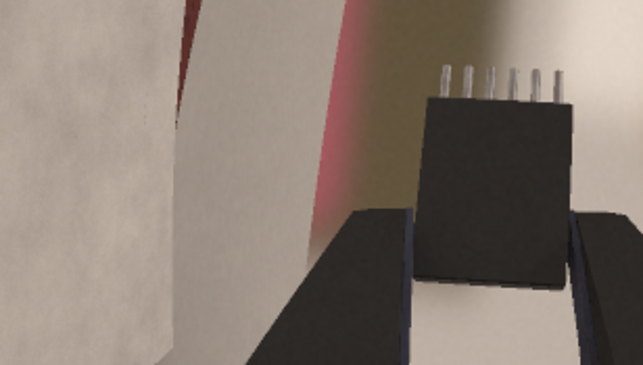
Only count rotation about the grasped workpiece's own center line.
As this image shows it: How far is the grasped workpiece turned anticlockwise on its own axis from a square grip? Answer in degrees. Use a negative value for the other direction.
6.5

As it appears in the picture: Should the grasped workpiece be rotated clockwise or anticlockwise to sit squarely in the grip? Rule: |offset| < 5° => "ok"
Clockwise
